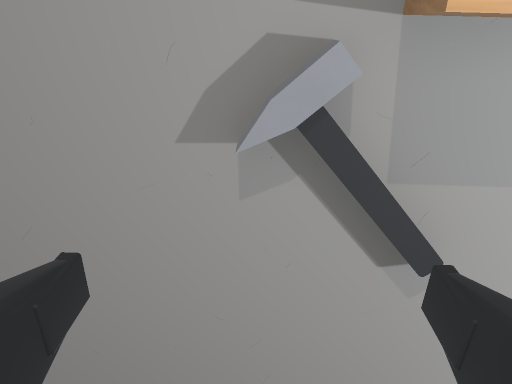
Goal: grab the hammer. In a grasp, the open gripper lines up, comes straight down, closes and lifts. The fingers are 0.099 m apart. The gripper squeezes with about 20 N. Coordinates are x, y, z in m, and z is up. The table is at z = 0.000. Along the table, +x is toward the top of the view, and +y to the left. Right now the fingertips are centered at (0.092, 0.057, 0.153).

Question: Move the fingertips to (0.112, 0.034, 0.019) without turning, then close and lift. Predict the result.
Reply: It's held firmly, and lifts cleanly.

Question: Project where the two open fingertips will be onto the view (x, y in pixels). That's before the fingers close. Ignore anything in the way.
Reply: (216, 108) and (381, 113)

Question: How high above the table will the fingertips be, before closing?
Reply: 0.019 m

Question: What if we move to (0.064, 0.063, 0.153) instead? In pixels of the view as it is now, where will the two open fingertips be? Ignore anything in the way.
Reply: (85, 343) and (391, 353)
